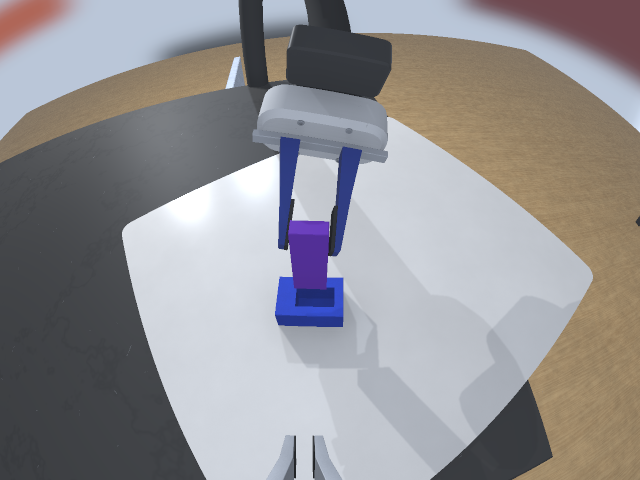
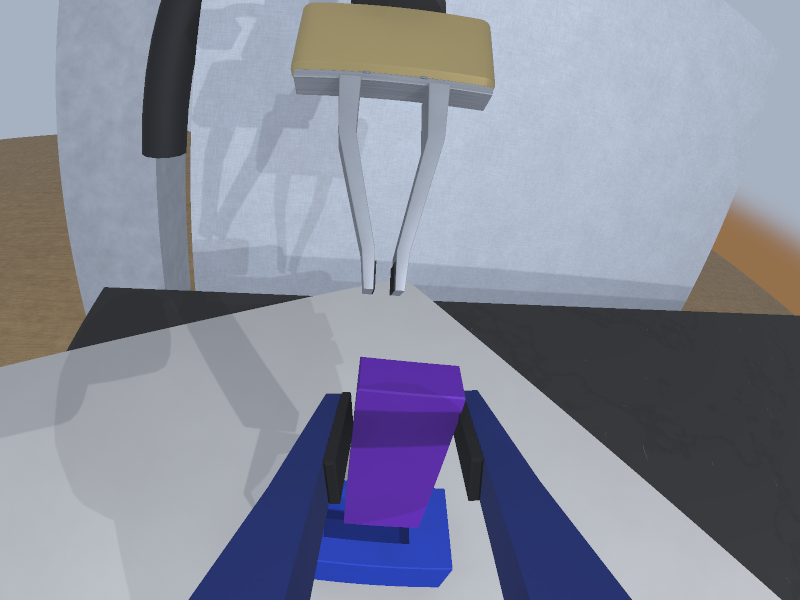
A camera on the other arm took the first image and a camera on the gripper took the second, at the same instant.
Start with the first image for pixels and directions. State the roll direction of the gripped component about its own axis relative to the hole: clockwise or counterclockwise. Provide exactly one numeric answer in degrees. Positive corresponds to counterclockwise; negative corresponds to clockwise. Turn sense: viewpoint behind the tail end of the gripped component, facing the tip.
0.0
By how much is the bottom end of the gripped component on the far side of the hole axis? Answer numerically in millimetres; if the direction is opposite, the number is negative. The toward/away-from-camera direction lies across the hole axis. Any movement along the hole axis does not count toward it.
4.4
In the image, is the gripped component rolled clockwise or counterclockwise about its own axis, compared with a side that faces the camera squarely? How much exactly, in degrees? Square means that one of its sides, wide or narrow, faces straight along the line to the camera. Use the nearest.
4.4° clockwise
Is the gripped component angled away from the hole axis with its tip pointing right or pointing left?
left
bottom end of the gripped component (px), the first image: (310, 282)
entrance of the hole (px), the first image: (315, 296)
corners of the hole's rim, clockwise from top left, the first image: (296, 286), (334, 287), (334, 307), (295, 306)
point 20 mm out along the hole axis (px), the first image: (313, 283)
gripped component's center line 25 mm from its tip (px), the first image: (310, 263)
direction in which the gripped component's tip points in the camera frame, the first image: [-0.01, 0.64, 0.77]
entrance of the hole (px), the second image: (367, 520)
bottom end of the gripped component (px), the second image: (381, 511)
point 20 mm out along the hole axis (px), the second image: (375, 492)
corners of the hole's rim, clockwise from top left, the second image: (327, 495), (407, 503), (409, 544), (323, 536)
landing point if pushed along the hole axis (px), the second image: (375, 530)
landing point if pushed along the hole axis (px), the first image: (311, 292)
